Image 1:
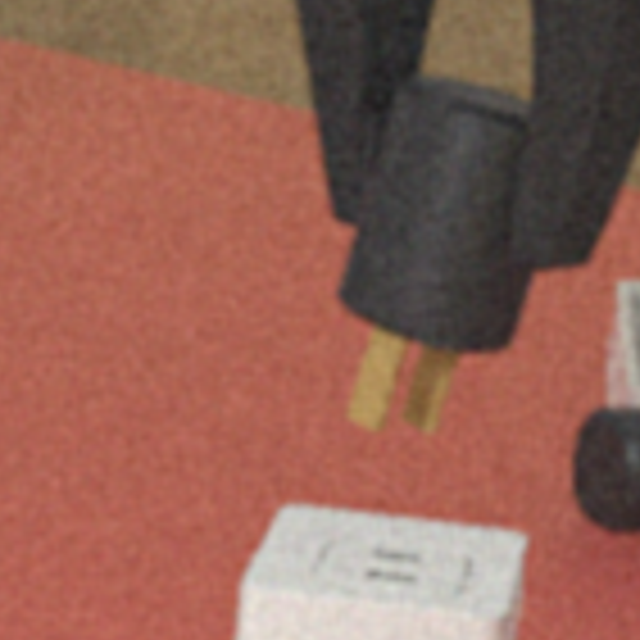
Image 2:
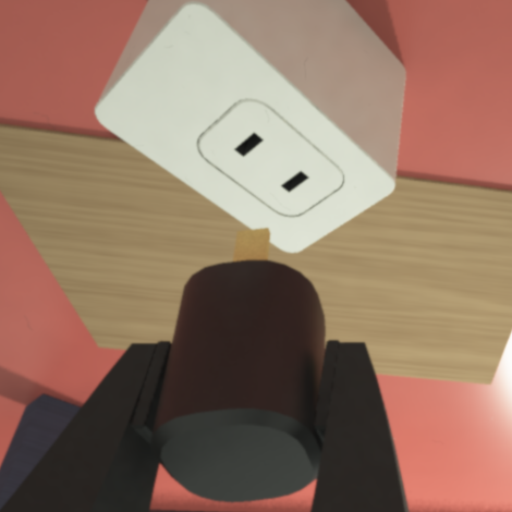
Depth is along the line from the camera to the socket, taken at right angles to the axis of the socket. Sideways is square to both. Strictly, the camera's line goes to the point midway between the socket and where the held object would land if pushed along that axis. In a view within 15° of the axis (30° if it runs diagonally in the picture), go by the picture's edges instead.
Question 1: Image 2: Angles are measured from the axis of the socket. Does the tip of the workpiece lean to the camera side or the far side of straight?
It leans to the far side, by 10°.

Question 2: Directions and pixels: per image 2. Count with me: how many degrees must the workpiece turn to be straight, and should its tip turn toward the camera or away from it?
10 degrees, toward the camera.

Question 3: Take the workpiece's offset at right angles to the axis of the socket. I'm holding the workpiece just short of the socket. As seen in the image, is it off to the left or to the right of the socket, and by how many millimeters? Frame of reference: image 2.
To the right, 2.6 mm

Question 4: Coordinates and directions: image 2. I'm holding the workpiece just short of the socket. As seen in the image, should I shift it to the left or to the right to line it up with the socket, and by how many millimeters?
To the left, 2.6 mm

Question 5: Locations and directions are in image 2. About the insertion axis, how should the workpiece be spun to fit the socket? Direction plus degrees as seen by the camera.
CCW 36°

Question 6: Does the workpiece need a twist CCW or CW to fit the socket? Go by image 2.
It needs a 36° twist CCW.

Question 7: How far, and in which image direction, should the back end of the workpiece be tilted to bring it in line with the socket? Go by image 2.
4° to the left

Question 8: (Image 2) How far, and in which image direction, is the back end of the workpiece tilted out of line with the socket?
4° to the right

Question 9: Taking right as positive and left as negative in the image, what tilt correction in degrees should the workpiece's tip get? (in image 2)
4°

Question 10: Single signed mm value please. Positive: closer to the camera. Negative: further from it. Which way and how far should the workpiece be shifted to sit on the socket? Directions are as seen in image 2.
4.1

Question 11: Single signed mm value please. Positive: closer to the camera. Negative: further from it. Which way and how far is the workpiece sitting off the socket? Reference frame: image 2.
-4.1

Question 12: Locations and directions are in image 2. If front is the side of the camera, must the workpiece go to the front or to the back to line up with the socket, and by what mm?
To the front, 4.1 mm.
